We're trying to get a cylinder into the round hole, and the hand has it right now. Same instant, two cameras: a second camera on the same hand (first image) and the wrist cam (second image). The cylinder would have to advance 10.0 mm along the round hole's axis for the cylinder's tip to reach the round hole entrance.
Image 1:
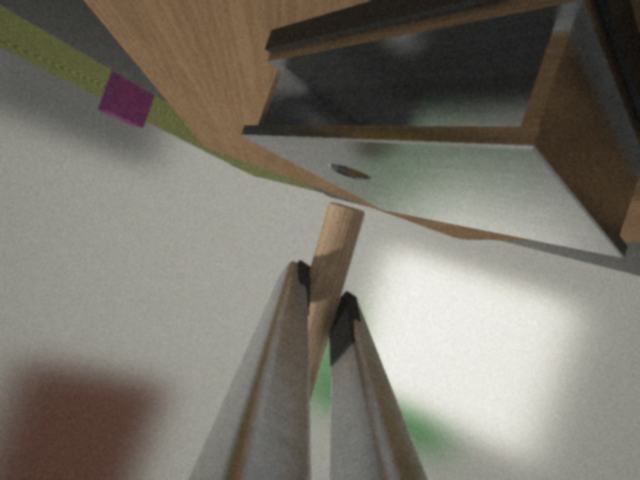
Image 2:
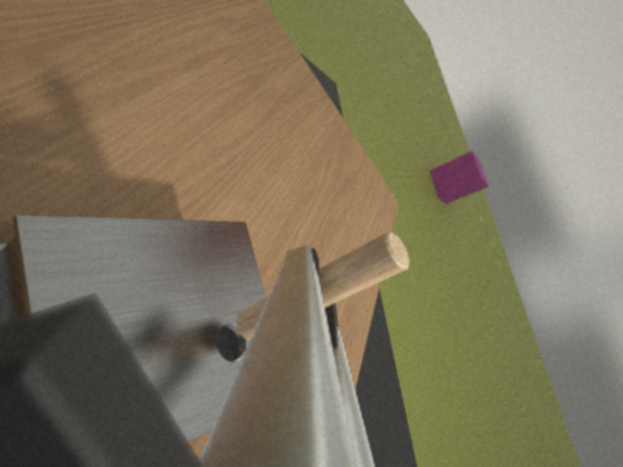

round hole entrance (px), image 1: [350, 173]
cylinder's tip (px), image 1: [347, 206]
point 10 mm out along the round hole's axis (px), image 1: [340, 202]
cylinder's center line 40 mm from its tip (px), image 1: [314, 320]
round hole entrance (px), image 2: [231, 342]
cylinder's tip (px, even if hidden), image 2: [247, 325]
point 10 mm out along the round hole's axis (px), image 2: [248, 336]
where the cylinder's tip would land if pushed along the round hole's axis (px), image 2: [230, 330]
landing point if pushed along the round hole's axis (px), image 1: [357, 177]
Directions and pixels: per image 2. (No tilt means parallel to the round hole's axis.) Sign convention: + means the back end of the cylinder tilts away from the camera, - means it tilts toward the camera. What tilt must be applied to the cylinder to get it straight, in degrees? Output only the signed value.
-2
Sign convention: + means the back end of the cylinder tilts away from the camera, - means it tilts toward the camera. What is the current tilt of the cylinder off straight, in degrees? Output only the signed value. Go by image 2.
+2
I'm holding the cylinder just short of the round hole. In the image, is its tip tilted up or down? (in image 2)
Down
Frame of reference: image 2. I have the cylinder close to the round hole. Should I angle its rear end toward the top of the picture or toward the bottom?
Bottom
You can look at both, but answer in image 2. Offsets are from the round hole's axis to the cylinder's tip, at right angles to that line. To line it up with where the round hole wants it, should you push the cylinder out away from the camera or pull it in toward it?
Pull in
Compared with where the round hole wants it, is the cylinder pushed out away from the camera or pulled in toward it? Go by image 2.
Pushed out
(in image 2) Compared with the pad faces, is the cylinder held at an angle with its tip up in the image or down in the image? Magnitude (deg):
down, 19 degrees
